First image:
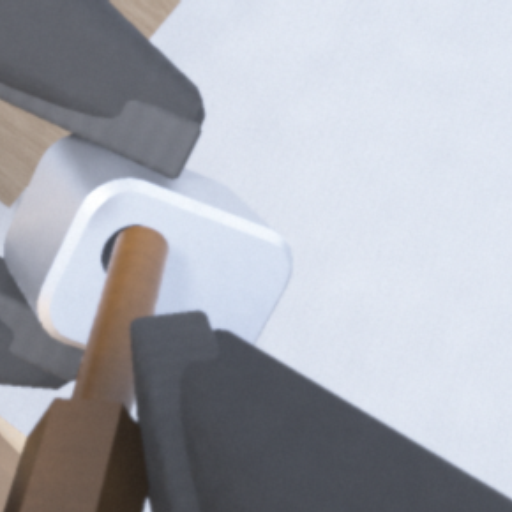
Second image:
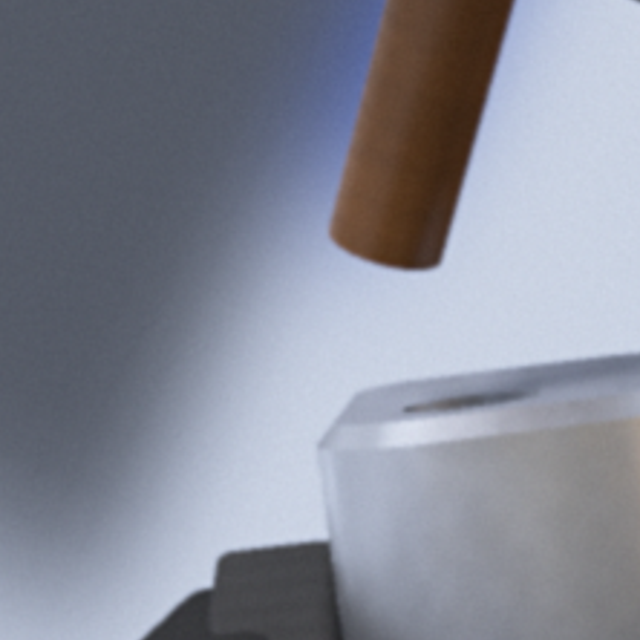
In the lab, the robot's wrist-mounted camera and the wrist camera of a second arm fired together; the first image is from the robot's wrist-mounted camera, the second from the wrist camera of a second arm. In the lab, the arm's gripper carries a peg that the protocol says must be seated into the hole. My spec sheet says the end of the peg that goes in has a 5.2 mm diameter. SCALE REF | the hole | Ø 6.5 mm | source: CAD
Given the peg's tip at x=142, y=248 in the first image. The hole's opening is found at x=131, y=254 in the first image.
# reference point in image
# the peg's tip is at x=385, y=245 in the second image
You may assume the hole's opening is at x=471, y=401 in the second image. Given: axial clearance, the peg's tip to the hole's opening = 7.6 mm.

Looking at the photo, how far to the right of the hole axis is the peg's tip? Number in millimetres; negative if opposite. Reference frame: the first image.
-2
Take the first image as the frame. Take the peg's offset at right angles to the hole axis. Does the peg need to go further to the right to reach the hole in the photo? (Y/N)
Y
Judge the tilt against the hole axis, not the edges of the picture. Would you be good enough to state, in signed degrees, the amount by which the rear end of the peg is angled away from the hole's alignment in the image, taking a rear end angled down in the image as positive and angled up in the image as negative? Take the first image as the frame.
+12°
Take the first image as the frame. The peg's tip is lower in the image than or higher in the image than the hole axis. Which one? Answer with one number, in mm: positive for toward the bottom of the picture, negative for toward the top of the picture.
-4
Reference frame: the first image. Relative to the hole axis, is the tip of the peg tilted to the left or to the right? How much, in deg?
26° right
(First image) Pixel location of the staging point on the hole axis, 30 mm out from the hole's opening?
x=245, y=393
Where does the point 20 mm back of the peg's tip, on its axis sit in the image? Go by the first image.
x=106, y=383
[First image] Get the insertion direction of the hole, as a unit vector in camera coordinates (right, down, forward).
[-0.23, -0.49, 0.84]
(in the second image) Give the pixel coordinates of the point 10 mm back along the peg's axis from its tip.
x=443, y=26
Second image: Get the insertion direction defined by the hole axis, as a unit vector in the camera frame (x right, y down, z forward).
[0.13, 0.97, 0.19]
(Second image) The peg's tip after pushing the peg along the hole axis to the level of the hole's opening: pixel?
x=407, y=415
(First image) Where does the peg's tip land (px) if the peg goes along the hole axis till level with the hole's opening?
x=117, y=219
